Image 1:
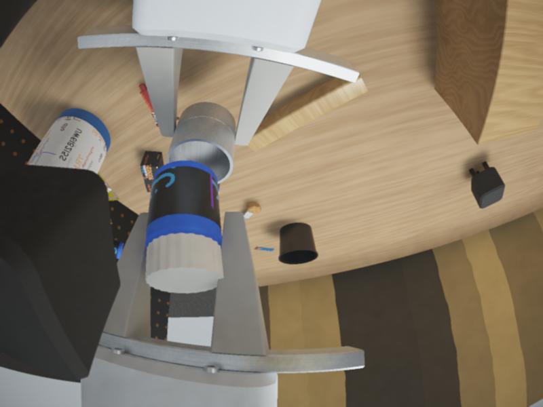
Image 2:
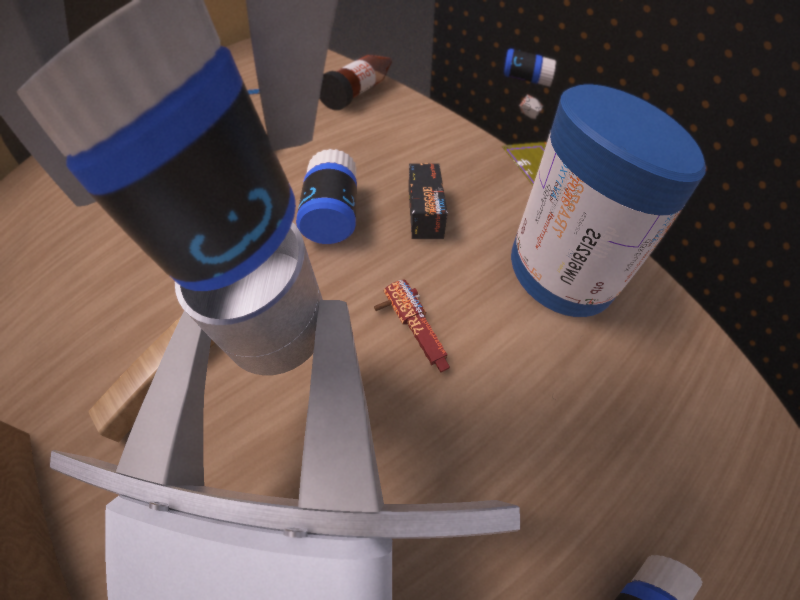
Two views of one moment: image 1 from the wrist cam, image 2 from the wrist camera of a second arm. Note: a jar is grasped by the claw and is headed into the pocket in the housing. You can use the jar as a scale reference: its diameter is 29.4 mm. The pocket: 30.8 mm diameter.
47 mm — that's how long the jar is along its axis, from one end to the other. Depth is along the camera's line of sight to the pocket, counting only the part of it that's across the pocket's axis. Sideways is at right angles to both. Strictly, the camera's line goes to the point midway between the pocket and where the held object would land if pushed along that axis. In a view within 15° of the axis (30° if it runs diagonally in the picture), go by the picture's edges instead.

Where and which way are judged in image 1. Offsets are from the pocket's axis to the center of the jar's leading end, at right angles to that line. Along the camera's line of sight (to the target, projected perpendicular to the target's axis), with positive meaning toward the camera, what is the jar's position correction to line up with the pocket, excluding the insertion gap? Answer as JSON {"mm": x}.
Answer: {"mm": -2.4}
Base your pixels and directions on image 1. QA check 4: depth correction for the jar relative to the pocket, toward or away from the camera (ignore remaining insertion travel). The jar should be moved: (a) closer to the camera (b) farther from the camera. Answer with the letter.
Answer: b
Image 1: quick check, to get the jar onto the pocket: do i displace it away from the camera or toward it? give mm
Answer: away from the camera, 2.4 mm
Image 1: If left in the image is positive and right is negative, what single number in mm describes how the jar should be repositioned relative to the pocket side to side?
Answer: -5.1 mm
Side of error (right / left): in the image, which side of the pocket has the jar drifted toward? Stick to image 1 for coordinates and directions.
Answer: Left
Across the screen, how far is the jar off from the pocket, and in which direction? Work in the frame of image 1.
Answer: 5.1 mm to the left
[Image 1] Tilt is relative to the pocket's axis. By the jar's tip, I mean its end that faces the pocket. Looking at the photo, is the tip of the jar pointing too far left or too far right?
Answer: It's pointing too far left.
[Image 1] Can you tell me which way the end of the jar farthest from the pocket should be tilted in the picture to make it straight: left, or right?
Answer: Left
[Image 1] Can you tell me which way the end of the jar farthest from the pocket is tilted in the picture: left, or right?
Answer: Right
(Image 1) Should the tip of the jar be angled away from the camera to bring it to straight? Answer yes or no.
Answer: no
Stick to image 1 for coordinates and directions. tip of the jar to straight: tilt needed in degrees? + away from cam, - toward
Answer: -3°
